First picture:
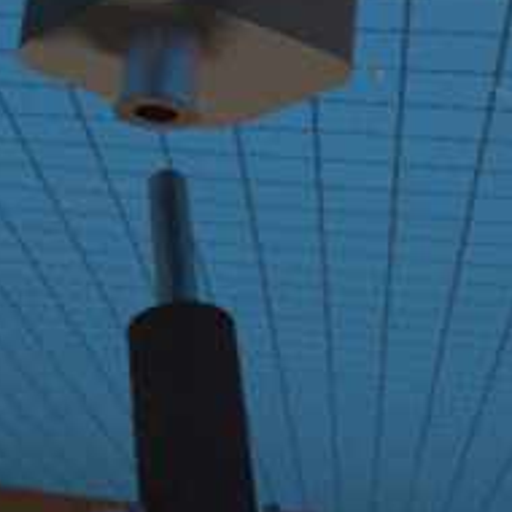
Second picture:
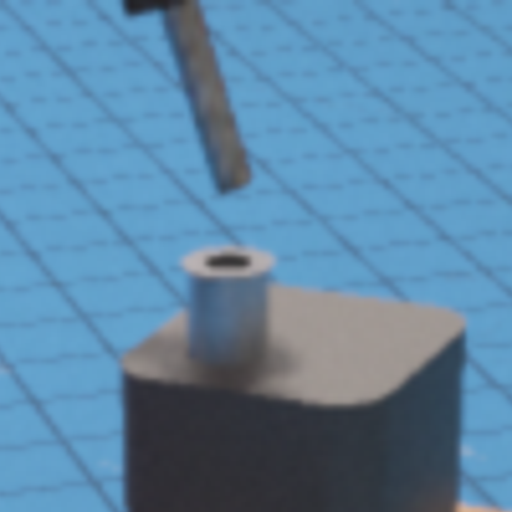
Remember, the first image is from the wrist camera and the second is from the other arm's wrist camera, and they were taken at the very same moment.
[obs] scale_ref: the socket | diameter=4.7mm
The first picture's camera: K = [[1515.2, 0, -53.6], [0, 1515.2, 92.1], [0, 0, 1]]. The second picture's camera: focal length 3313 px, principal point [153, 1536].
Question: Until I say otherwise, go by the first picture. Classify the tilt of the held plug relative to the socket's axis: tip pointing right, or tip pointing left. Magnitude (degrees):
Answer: 9° left

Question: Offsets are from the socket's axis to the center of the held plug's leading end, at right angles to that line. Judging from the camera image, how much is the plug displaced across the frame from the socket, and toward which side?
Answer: 2 mm toward the right

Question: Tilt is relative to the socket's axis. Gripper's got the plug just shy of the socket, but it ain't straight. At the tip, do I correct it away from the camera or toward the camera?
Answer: Toward

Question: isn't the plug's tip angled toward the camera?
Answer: no

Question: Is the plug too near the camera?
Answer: No
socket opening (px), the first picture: [155, 113]
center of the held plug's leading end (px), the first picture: [166, 176]
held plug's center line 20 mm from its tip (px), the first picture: [182, 347]
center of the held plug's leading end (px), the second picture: [235, 188]
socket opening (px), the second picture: [228, 262]
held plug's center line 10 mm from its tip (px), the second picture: [203, 83]
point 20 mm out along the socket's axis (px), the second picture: [226, 46]
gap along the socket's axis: 6 mm
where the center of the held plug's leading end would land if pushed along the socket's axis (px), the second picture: [236, 256]
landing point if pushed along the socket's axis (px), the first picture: [173, 119]
